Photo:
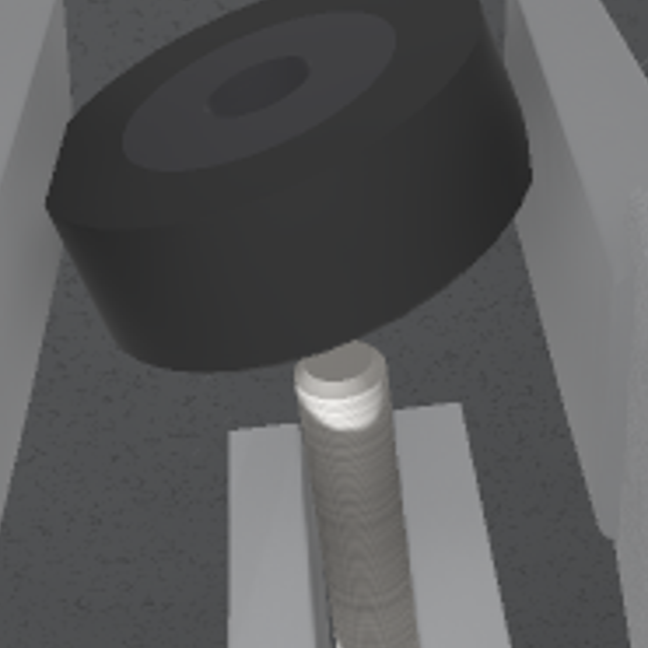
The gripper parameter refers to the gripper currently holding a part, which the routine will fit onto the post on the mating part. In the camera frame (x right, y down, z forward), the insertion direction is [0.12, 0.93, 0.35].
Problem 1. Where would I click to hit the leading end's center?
(319,225)

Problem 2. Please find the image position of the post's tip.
(338,359)

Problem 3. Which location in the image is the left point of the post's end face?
(304,365)

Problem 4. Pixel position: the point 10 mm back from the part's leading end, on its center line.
(278,132)

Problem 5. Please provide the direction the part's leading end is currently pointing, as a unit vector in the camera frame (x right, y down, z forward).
[0.36, 0.88, 0.30]

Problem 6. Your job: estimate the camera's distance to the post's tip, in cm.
17.4 cm

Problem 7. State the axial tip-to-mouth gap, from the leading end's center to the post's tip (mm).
25.1 mm

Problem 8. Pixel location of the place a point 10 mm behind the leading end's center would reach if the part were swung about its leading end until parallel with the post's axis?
(305,128)

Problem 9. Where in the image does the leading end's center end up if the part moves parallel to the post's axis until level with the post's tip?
(351,448)

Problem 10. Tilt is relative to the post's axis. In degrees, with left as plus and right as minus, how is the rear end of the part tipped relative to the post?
+13.9°

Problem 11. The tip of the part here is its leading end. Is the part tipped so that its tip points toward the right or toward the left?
Its tip points toward the right.

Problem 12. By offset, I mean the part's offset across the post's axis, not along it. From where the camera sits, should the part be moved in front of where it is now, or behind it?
behind

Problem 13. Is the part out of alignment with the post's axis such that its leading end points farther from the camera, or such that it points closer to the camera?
Closer

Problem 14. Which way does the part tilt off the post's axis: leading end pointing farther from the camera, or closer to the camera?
Closer

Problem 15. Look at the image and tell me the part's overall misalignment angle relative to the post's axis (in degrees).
14.3°
